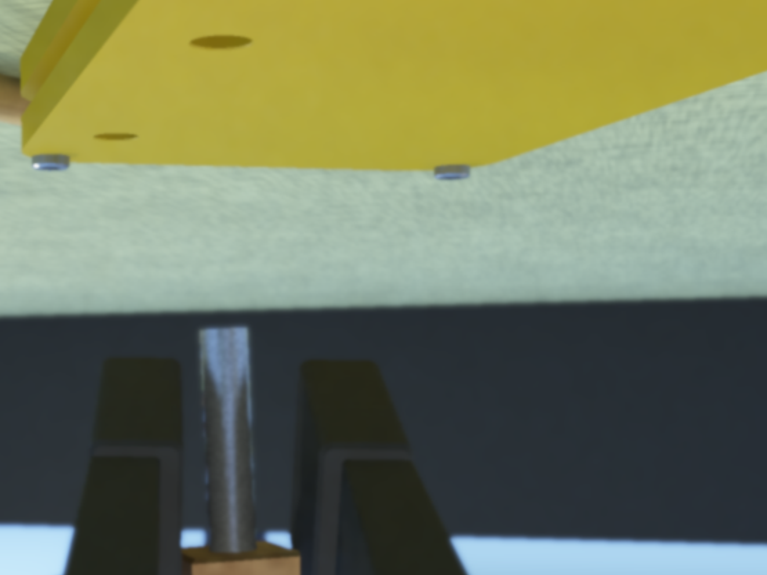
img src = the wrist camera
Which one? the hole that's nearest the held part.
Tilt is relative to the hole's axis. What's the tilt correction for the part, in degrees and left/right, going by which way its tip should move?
2° right
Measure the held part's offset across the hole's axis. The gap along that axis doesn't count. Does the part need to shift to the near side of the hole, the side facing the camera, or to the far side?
far
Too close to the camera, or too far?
Too close.
